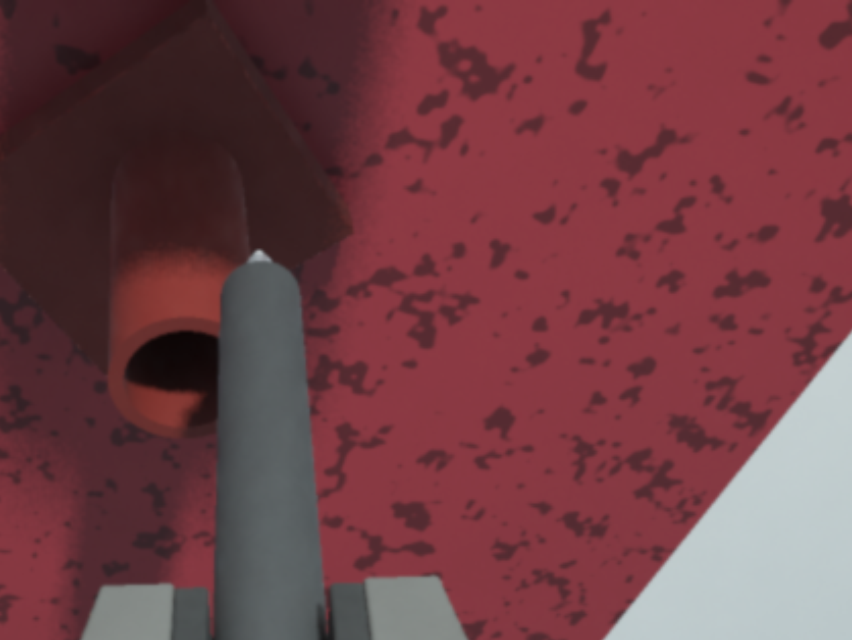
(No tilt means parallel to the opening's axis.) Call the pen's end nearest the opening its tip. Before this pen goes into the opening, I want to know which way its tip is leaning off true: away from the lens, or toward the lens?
Away from the lens
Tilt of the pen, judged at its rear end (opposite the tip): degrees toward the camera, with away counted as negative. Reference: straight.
9.0°
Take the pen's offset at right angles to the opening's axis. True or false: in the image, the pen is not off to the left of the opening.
True
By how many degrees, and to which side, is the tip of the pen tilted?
2.7° to the right
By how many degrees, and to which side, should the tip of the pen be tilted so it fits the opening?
2.7° to the left
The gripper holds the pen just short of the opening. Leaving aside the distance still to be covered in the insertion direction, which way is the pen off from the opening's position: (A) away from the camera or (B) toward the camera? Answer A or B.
B
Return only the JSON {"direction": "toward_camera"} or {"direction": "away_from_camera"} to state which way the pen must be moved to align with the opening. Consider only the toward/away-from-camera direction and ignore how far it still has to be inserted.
{"direction": "away_from_camera"}
